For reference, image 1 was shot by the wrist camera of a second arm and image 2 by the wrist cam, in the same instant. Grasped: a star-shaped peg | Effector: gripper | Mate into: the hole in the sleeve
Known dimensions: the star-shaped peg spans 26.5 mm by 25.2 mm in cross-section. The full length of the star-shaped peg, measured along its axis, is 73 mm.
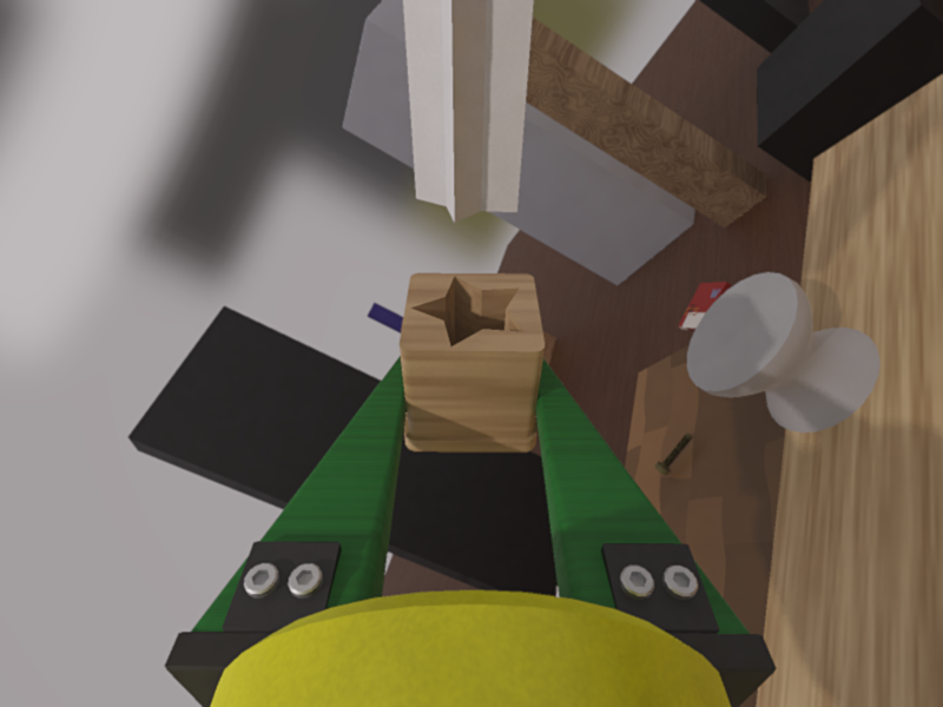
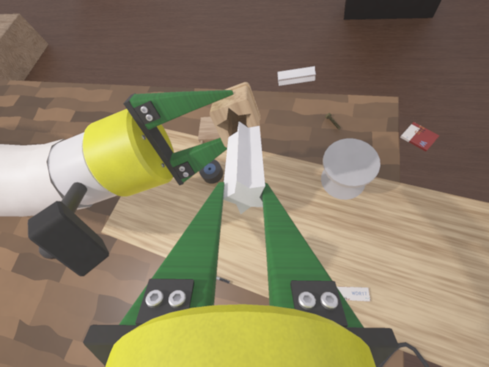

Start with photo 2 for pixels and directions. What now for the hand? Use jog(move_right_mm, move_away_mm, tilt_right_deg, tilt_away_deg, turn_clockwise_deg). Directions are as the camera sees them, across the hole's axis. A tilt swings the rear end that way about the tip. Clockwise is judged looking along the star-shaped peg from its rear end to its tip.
jog(-8.7, 4.4, 0, 0, 2)
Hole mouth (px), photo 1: (472, 308)
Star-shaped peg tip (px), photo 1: (470, 198)
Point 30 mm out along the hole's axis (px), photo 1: (473, 209)
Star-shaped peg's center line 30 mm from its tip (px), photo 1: (471, 67)
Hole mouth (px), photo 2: (235, 124)
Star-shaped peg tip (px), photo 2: (245, 136)
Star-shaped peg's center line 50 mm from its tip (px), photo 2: (245, 173)
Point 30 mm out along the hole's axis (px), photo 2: (234, 141)
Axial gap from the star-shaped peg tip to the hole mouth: 28.3 mm
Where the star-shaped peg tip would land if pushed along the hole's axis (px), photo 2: (245, 120)
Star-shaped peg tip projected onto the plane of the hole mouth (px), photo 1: (469, 288)
